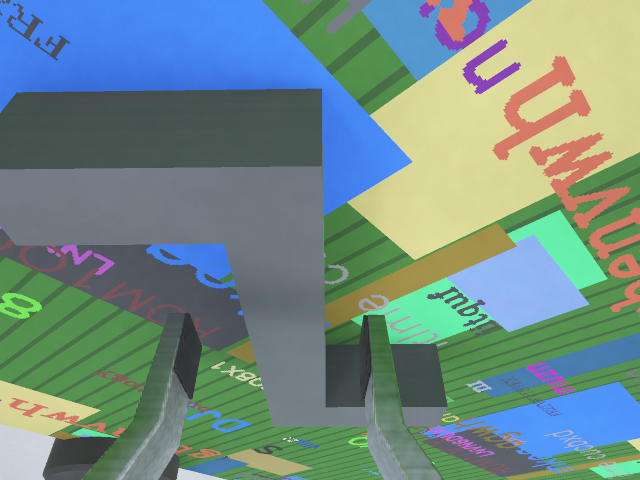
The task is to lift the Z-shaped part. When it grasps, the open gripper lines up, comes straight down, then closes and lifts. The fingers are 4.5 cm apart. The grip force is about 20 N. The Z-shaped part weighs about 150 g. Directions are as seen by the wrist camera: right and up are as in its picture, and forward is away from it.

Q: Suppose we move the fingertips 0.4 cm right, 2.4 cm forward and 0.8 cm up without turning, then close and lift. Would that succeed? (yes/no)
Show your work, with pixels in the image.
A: Open fingertips: [229, 292] and [367, 293]
Their height above the table: 1.5 cm
Way in: clear.
The fingers overlap it by 1.4 cm from their tips.
Width at the pads: 2.3 cm
Once gripped, the pads press on it head-on.
Weight: about 150 g
Center of mass: [290, 309], 1.1 cm horizontally from the middle of where it's gripped
The pads can hold that.
Answer: yes
